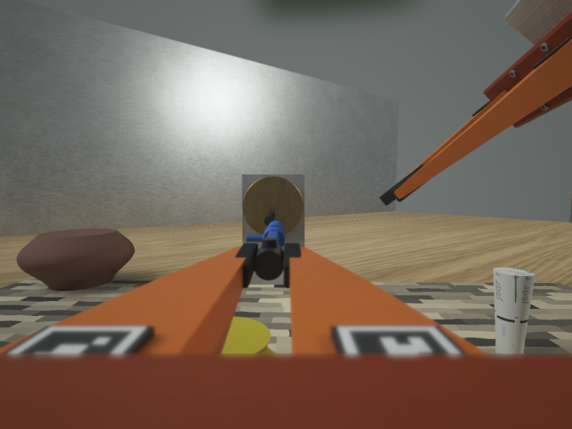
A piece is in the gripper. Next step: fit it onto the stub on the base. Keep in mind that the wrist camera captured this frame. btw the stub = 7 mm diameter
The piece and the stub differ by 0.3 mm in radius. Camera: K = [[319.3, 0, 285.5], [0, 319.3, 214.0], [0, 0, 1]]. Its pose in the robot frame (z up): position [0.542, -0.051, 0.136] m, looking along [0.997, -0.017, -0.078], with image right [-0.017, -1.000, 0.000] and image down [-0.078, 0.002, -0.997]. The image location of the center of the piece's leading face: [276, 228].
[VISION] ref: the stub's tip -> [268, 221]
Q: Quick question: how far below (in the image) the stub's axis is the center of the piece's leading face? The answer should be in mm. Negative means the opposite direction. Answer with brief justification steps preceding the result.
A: Leading end at [276, 228], stub at [268, 221]
Gap along the axis ≈ 11.8 mm
Pushed straight on, it lands at [276, 226]
Its miss has a component of 5.6 px down in the image
Scale that way ≈ 1.37 px/mm
Offset = 5.6 / 1.37 = 4.1 mm
Final answer: 4.1
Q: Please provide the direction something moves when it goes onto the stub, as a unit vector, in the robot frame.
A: [1.00, 0.00, 0.00]
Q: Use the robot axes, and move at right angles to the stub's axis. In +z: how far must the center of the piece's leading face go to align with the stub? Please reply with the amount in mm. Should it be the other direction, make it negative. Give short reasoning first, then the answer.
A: Move right ≈ -5.4 mm, along [0.00, -1.00, 0.00]
Move down in the image ≈ -4.1 mm, along [0.00, 0.00, -1.00]
z: -5.4 × 0.0 + -4.1 × -1.0 = 4.1 mm
Final answer: 4.1
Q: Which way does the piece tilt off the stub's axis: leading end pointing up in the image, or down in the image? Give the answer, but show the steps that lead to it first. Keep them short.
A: Leading end at [276, 228]
50 mm back along its center line: [273, 243]
If it were straight, that would be at [274, 240]
The difference has a component of 2.9 px down in the image
At about 1.86 px/mm, that's 2.9 / 1.86 = 1.6 mm
Its tail end leans asin(1.6 / 50) = 2° that way, so its leading end points up in the image
Final answer: up
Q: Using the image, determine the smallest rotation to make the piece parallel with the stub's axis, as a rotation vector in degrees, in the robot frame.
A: [0, 2, 1]
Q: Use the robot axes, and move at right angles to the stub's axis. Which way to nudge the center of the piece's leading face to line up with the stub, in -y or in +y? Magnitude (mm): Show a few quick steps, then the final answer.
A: Move right ≈ -5.4 mm, along [0.00, -1.00, 0.00]
Move down in the image ≈ -4.1 mm, along [0.00, 0.00, -1.00]
y: -5.4 × -1.0 + -4.1 × 0.0 = 5.4 mm
Final answer: +y, 5.4 mm
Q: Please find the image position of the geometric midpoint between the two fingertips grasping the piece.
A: [271, 251]
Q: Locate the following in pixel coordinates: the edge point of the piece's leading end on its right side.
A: [284, 228]
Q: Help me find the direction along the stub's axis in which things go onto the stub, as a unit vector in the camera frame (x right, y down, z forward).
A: [-0.02, -0.08, 1.00]
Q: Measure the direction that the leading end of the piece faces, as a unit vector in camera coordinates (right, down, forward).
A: [0.00, -0.11, 0.99]
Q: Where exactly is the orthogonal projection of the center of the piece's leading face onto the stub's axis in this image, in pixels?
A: [268, 222]
